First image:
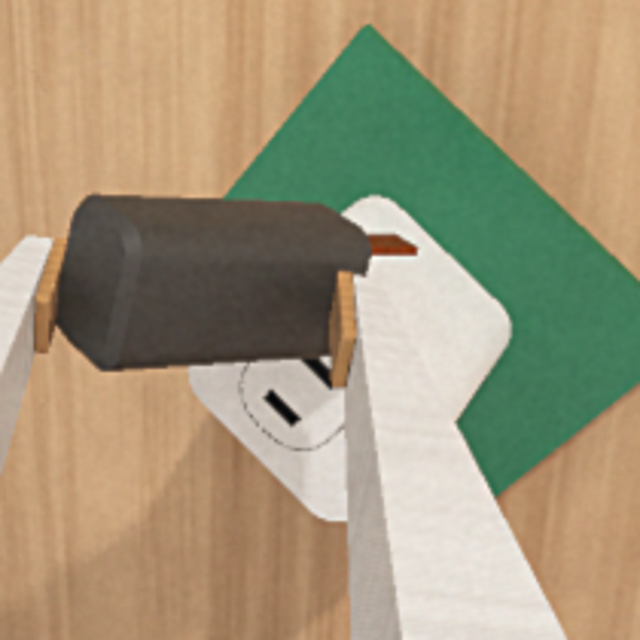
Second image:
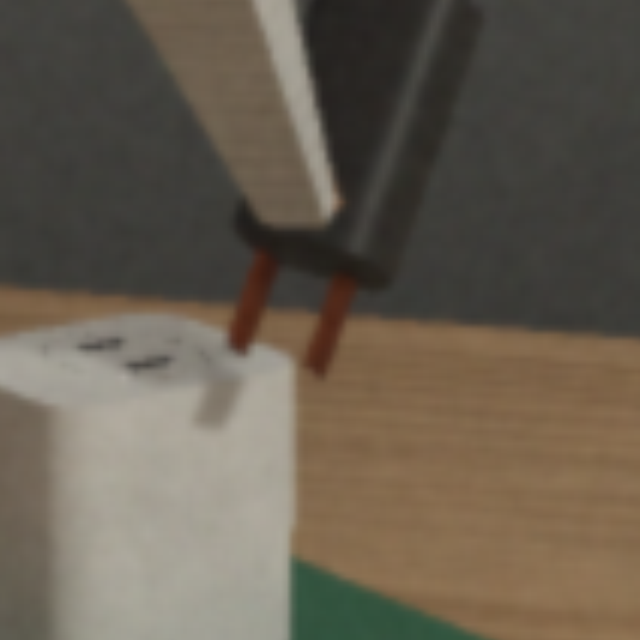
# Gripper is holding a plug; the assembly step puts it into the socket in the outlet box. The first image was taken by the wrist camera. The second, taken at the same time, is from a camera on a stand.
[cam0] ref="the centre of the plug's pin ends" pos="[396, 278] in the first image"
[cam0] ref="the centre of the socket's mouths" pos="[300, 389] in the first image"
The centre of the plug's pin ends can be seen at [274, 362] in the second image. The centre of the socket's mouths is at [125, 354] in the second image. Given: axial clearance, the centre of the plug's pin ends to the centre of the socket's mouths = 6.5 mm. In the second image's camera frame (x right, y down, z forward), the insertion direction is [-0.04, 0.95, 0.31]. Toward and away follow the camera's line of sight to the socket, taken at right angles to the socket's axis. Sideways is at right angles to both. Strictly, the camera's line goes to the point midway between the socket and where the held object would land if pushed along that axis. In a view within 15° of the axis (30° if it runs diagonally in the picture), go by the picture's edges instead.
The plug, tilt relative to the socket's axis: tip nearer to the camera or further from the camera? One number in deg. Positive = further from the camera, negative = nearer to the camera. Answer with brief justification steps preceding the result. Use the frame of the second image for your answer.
If it were straight, the plug would be seen about 74° from end-on
It's seen about 98° from end-on
Its tail end leans 98 - 74 = 24° further from the camera, so its tip points nearer to the camera
So: -24

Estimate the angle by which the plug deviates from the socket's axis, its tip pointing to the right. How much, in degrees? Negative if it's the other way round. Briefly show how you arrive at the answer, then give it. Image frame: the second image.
Tip at [274, 362]
50 mm back along its center line: [385, 46]
If it were straight, that would be at [276, 21]
The difference has a component of 114.9 px to the right
At about 6.94 px/mm, that's 114.9 / 6.94 = 16.6 mm
Its tail end leans asin(16.6 / 50) = 19° that way, so its tip points to the left
So: -19

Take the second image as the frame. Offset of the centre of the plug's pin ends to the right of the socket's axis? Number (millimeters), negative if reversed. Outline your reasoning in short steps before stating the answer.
Tip at [274, 362], socket at [125, 354]
Gap along the axis ≈ 6.5 mm
Pushed straight in, it lands at [274, 405]
Its miss has a component of 148.6 px to the right
Scale that way ≈ 6.73 px/mm
Offset = 148.6 / 6.73 = 22.1 mm
So: +22.1

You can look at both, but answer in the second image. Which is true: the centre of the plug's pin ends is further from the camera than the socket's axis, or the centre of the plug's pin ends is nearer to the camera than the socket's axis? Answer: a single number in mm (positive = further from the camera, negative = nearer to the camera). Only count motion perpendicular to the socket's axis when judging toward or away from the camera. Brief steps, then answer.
The second image: tip at [274, 362], socket at [125, 354]
The first image: tip at [396, 278], socket at [300, 389]
Let g be the gap along the axis, d the offset away from the second image's camera, and s the offset to the right in the second image
s ≈ 22.1 mm
In the second image it looks -1.2 mm out along the axis: 0.96 g + 0.27 d - 0.01 s = -1.2
In the first image it looks -1.6 mm across the axis (right is positive): -0.59 d - 0.8 s = -1.6
Solving: g = 6.6 mm, d = -27.3 mm
So: -27.3

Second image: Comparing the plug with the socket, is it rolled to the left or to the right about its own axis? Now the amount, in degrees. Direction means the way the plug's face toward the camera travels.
right, 29°

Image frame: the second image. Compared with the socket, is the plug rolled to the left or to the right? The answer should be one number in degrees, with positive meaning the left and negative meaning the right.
-29
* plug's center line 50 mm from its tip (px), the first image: [152, 281]
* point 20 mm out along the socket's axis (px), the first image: [256, 434]
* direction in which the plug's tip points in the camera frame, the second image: [-0.32, 0.94, -0.14]
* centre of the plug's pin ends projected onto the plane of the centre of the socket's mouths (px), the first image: [408, 266]
